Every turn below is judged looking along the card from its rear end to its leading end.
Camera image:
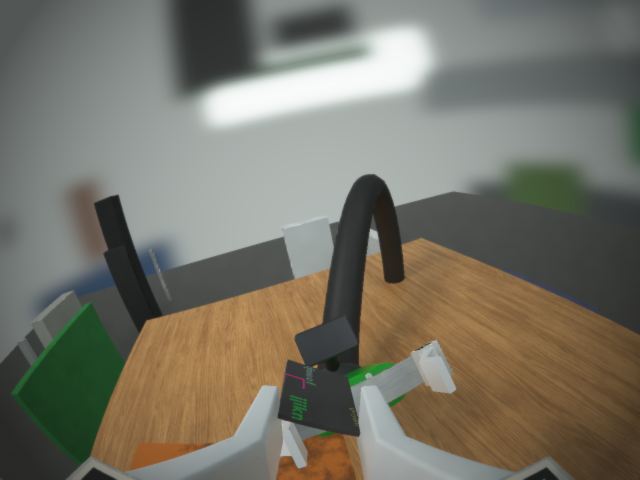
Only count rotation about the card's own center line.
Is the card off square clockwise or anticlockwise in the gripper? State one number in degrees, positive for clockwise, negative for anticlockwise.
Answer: 20
